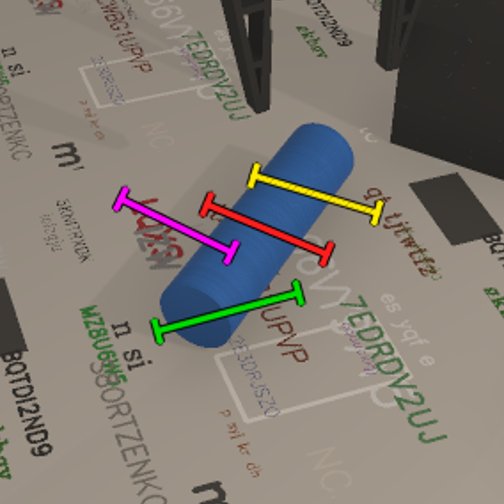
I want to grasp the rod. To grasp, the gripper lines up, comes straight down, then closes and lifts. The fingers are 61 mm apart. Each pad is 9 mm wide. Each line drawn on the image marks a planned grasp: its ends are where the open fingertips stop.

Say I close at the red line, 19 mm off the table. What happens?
It's held firmly, and lifts cleanly.
